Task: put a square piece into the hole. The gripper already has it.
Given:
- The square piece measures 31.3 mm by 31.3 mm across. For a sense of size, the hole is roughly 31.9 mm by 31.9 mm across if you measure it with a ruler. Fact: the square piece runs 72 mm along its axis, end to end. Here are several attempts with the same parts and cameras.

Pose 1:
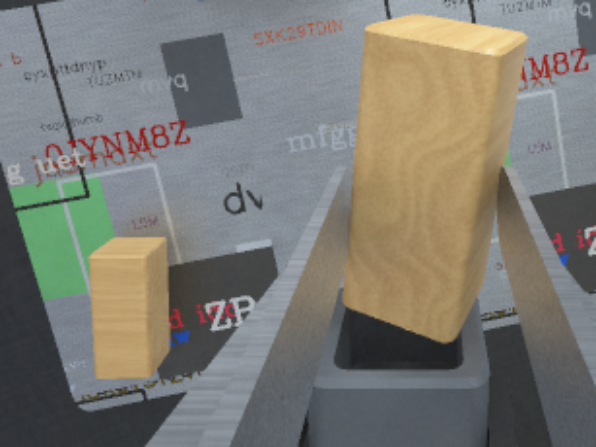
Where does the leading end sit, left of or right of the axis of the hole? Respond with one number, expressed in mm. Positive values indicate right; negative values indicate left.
4
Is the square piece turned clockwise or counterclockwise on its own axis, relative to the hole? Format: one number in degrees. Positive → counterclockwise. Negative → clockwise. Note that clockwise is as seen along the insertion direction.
-21
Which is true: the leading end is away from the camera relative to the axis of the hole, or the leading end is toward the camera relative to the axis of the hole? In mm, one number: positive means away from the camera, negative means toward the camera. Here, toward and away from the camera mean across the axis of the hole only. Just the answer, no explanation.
5
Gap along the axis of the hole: 7 mm

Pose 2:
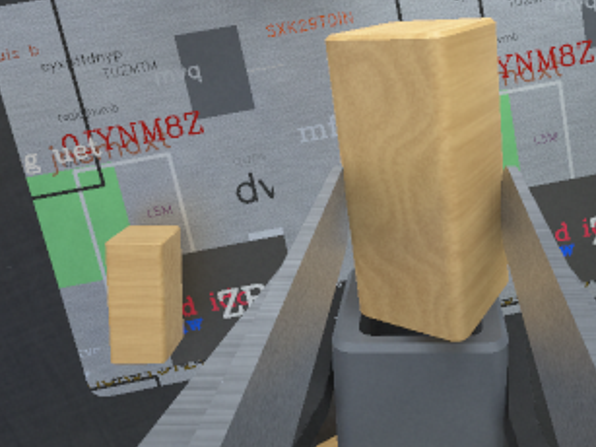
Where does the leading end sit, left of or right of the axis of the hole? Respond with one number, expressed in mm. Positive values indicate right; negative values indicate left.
4
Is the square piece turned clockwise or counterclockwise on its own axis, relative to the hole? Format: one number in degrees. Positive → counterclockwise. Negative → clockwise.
-30
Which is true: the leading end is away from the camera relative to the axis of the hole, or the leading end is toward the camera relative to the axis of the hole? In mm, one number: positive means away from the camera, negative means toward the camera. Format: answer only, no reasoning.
-4
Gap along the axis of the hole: 3 mm

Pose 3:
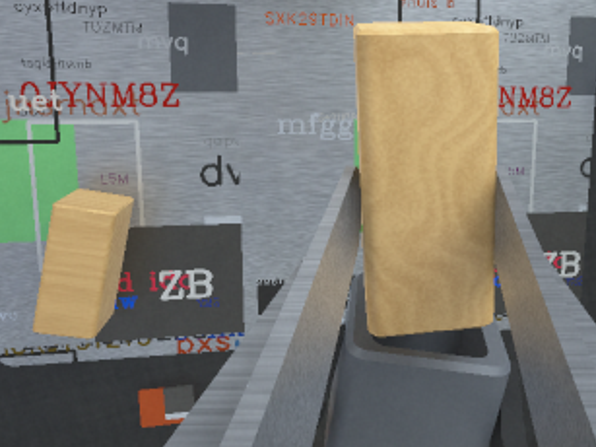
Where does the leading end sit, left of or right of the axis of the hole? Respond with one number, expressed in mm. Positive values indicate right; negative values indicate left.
-2
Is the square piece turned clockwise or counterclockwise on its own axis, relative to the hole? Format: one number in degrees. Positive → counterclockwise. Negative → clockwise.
4
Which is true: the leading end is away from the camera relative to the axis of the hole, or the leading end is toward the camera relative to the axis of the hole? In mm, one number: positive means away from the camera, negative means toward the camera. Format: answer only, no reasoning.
-9
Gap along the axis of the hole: 11 mm
